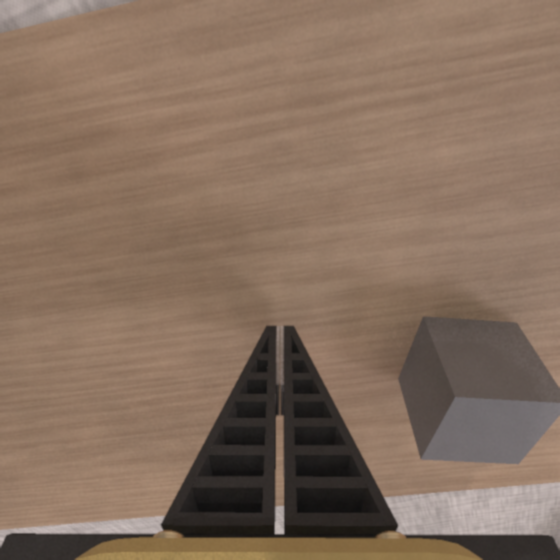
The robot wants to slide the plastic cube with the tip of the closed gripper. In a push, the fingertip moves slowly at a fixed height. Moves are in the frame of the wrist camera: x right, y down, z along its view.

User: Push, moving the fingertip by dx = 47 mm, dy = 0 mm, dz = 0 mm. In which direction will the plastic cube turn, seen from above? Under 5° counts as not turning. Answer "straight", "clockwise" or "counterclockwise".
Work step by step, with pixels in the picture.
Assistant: The push goes from (280, 341) to (440, 341).
In the picture, it goes mostly right.
The center of mass is at (470, 389). Projected to the push's height, it's at (461, 370).
The push's line passes above the center of mass.
Pushing right, above the center of mass, turns it clockwise.
Answer: clockwise

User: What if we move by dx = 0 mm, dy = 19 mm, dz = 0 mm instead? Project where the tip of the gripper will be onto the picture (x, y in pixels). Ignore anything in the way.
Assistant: (280, 407)

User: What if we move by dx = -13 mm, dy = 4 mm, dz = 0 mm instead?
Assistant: (236, 354)

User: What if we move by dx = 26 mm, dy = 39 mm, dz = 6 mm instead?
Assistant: (364, 463)

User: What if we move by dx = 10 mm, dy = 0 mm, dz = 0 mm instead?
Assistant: (314, 341)
